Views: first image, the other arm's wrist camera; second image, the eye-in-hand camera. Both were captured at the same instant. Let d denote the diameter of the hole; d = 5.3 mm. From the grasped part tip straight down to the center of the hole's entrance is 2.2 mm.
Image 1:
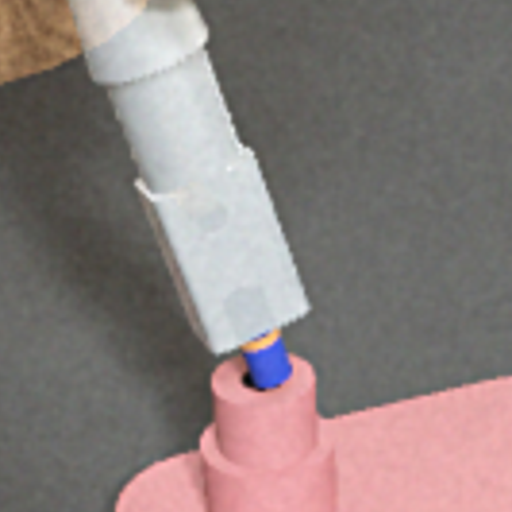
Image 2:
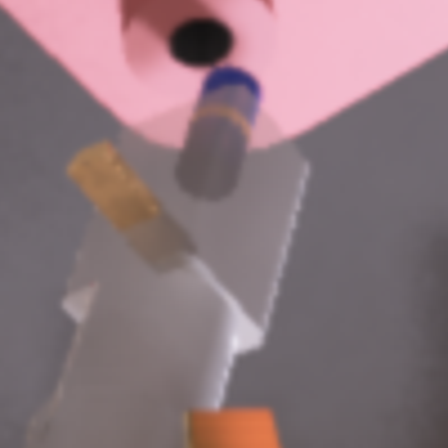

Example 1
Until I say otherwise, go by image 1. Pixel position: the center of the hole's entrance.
(263,378)
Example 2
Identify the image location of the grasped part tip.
(273,377)
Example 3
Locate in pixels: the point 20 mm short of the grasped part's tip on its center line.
(213,219)
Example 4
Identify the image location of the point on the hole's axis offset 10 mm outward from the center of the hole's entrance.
(257,302)
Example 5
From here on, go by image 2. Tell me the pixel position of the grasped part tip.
(232,88)
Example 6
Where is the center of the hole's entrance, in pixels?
(201,43)
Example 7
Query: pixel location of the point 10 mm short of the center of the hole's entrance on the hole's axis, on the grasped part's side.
(213,128)
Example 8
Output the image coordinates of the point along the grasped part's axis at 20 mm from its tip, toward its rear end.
(179,262)
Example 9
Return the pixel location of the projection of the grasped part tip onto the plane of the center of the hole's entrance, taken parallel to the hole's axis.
(230,69)
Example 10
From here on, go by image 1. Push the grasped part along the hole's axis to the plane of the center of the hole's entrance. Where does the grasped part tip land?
(275,394)
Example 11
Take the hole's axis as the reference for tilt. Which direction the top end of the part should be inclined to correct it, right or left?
It should be inclined to the right.
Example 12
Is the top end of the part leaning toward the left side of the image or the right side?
Left side
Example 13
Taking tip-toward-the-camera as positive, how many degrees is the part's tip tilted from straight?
6 degrees
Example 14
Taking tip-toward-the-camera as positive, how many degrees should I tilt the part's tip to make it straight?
-6 degrees
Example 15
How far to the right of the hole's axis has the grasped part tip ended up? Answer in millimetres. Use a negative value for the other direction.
+1
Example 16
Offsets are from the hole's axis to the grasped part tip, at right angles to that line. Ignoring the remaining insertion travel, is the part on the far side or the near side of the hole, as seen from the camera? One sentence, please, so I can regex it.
It is on the near side.
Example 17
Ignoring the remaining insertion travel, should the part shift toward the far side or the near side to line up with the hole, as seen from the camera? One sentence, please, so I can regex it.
It should shift toward the far side.
